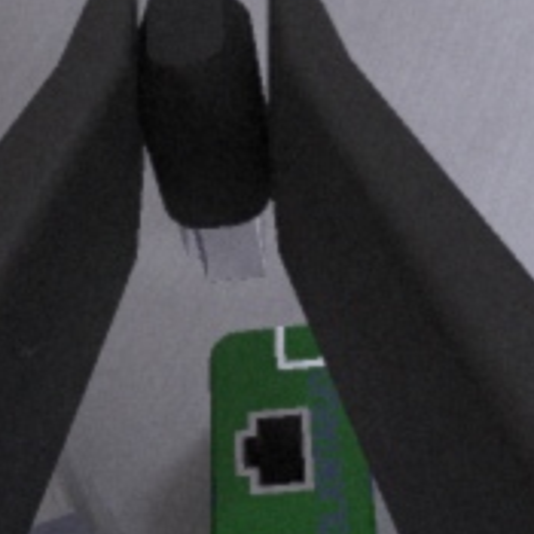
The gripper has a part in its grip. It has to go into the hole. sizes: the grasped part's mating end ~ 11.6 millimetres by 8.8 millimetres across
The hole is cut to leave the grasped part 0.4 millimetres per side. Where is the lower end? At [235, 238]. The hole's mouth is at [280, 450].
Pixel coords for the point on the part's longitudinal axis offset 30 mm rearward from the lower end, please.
[195, 65]

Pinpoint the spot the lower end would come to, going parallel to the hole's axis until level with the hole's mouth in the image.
[285, 451]

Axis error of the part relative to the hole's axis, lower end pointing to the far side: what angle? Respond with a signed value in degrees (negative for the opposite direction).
0
